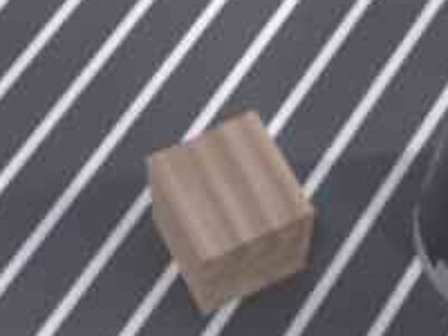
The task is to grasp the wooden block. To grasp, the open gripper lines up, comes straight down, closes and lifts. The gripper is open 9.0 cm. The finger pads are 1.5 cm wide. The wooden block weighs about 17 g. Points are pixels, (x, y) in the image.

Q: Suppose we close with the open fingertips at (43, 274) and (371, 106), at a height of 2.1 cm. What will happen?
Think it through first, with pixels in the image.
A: Way in: clear.
The fingers overlap it by 1.3 cm from their tips.
Width at the pads: 2.8 cm
Once gripped, the pads press on it head-on.
Weight: about 17 g
Center of mass: (228, 215), 0.8 cm horizontally from the middle of where it's gripped
The pads can hold that.
Answer: It's held firmly, and lifts cleanly.
